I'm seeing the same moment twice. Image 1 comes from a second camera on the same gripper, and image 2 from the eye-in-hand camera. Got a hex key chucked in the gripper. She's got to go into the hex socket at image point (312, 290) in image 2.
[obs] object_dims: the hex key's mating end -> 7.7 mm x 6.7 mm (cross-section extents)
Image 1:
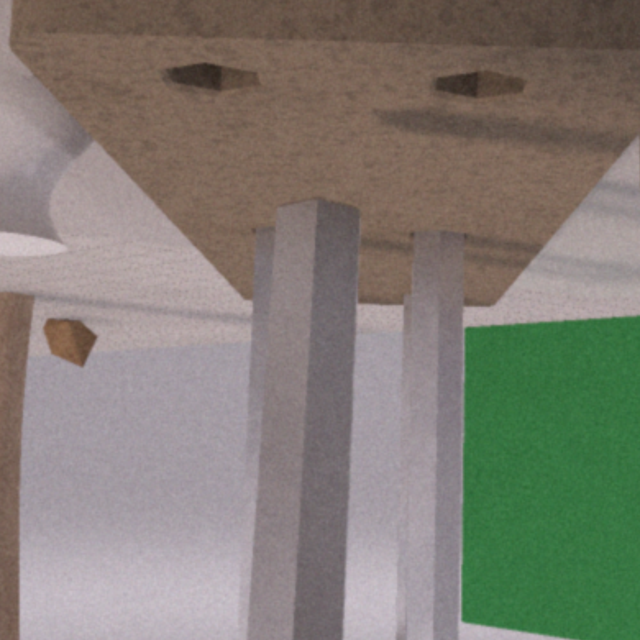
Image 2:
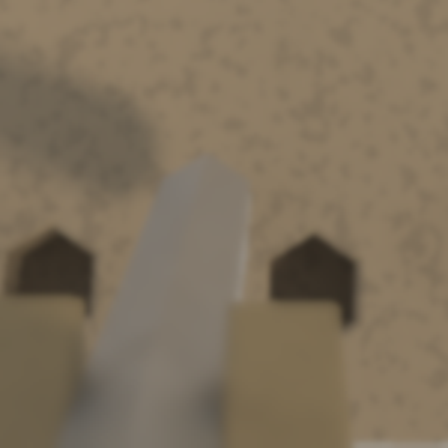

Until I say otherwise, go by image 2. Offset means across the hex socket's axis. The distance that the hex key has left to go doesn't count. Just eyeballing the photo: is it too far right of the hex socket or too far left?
It's too far left.
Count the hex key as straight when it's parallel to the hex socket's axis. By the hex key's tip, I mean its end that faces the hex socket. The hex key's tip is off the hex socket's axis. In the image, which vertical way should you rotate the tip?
Down
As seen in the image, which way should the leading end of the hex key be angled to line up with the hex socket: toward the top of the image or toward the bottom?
bottom
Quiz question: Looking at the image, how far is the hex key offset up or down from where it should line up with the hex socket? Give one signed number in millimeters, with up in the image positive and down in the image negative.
+5.7 mm
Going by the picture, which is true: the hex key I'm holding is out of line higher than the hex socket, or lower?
higher
